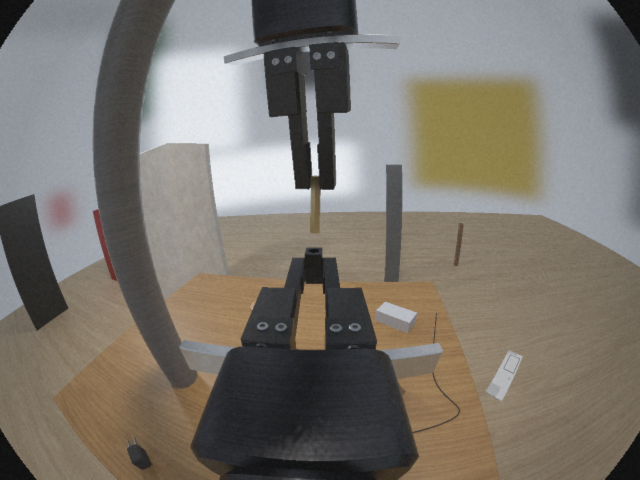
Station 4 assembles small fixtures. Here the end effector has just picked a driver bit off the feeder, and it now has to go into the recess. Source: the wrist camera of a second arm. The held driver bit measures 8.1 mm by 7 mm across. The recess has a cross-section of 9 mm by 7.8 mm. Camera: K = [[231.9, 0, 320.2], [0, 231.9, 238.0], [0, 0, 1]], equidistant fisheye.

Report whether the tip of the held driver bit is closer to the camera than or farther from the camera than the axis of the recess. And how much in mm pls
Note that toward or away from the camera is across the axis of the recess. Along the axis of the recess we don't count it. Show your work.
Tip at (315, 232), recess at (313, 250)
Gap along the axis ≈ 11.7 mm
Pushed straight in, it lands at (315, 246)
Its miss has a component of 4.1 px farther from the camera
Scale that way ≈ 0.47 px/mm
Offset = 4.1 / 0.47 = 8.7 mm
Answer: Farther, 8.7 mm
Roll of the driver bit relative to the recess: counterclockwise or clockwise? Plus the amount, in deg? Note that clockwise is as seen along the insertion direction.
Can't tell exactly from this view: somewhere between 33° clockwise and 12° counterclockwise. I'd look again from closer, or from another side.
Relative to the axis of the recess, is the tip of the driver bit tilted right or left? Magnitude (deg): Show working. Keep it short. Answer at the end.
Tip at (315, 232)
30 mm back along its center line: (315, 193)
If it were straight, that would be at (314, 192)
The difference has a component of 0.9 px right
At about 1.38 px/mm, that's 0.9 / 1.38 = 0.7 mm
Its back end leans asin(0.7 / 30) = 1° that way, so its tip points left
Answer: Left, 1°
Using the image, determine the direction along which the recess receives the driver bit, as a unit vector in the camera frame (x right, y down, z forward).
[0.00, 0.95, 0.32]
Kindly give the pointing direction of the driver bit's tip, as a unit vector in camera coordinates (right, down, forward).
[-0.02, 0.93, 0.36]
